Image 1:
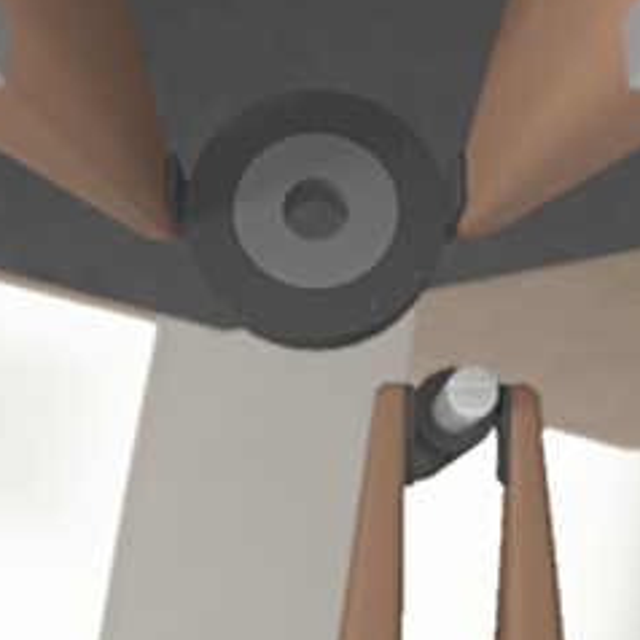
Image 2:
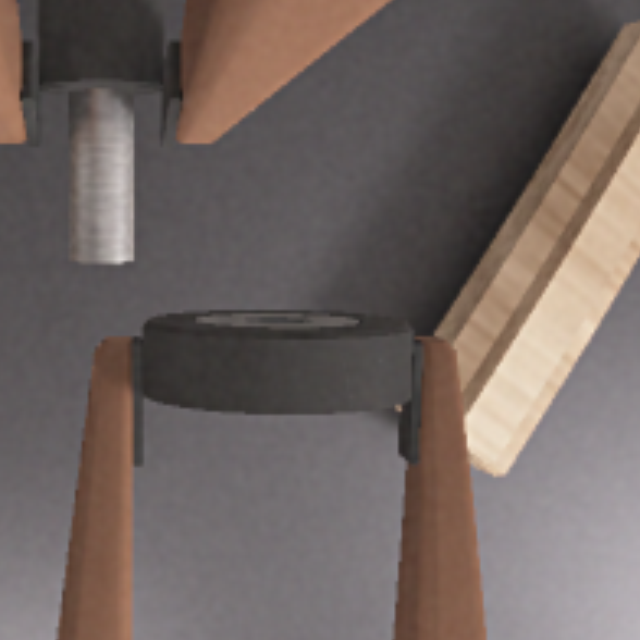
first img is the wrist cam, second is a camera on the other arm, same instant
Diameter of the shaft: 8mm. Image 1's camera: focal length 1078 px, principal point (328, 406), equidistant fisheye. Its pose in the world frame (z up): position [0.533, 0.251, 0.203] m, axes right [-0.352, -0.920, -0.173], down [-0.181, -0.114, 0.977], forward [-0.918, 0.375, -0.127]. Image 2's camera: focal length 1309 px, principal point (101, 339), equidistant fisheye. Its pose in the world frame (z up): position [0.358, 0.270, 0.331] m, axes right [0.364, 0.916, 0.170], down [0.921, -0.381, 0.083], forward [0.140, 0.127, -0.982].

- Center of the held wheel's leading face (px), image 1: (315, 230)
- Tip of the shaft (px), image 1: (472, 391)
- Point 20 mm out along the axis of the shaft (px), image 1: (493, 369)
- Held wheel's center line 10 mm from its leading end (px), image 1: (315, 209)
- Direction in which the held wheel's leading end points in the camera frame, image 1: [-0.01, 0.14, 0.99]
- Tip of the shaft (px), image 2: (101, 260)
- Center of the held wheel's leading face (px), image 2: (278, 320)
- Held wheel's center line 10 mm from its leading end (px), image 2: (276, 391)
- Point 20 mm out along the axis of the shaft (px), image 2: (101, 425)
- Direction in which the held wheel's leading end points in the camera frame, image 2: [0.00, -0.99, -0.10]
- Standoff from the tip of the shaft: 9.1 mm
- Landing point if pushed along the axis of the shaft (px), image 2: (278, 254)
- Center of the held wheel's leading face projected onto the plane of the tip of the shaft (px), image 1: (315, 247)
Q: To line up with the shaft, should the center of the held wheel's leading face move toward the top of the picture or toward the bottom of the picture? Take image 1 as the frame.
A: Down
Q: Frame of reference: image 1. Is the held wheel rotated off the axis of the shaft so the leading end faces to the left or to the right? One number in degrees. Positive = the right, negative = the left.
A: 0
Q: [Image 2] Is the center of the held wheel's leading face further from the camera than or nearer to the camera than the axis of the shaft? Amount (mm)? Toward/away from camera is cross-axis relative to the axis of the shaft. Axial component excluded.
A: Further, 24.9 mm
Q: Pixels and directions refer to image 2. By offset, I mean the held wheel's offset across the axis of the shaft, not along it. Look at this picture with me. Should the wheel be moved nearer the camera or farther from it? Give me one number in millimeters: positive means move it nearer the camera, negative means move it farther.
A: +24.9 mm
